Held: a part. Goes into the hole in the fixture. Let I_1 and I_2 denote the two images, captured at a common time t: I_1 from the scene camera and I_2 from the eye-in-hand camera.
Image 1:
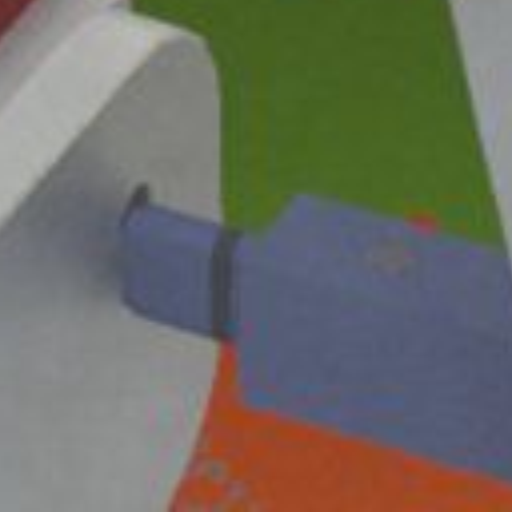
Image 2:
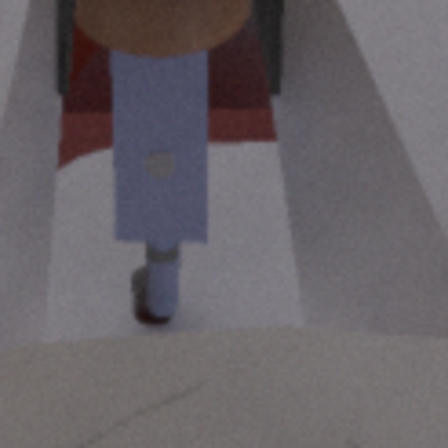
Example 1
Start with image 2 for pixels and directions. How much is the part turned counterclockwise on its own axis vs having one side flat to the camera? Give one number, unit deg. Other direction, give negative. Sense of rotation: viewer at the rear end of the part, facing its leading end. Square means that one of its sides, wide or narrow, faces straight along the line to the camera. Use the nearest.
-2
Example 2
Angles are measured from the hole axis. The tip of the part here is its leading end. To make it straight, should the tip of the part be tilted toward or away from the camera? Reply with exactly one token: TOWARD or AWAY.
TOWARD
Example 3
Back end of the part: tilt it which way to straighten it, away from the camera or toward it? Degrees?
Away from the camera, 2°
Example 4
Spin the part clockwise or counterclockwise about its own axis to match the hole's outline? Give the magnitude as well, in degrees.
Counterclockwise, 6°
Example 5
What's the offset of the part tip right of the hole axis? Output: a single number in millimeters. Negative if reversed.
1
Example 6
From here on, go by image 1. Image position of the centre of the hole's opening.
(136, 243)
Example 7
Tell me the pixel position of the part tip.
(131, 256)
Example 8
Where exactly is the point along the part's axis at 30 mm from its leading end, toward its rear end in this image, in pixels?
(488, 361)
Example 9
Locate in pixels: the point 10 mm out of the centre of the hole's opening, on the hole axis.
(252, 280)
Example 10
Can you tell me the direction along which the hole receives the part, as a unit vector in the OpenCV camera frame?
[-0.92, -0.25, 0.31]
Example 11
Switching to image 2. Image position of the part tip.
(163, 291)
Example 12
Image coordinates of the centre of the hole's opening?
(152, 295)
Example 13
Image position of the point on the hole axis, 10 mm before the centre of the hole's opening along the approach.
(152, 220)
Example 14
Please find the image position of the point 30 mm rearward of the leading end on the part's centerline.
(161, 65)
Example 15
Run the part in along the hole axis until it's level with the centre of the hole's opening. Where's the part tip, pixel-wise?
(163, 293)
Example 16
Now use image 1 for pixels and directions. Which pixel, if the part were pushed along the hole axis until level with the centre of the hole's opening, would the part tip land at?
(128, 255)
